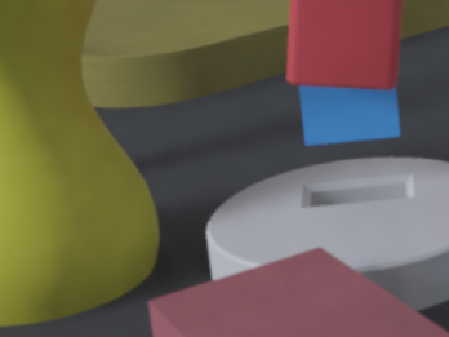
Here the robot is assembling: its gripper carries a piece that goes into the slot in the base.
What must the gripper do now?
It's lined up and straight, so slide it straight in.
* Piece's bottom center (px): [353, 134]
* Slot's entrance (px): [358, 190]
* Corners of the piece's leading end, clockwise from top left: [307, 131], [398, 122], [400, 137], [305, 146]
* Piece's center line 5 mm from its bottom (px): [350, 109]
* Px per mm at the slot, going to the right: 5.2
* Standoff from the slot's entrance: 12 mm
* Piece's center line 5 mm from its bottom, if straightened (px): [350, 109]
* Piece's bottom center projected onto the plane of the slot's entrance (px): [358, 190]
